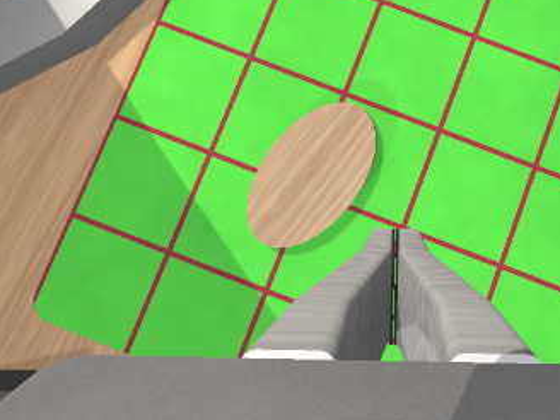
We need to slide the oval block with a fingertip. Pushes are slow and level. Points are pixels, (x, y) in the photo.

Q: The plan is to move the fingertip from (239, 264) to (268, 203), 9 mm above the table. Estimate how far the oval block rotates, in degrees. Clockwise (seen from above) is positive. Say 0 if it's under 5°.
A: 12

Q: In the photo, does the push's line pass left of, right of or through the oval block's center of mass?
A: Left of it
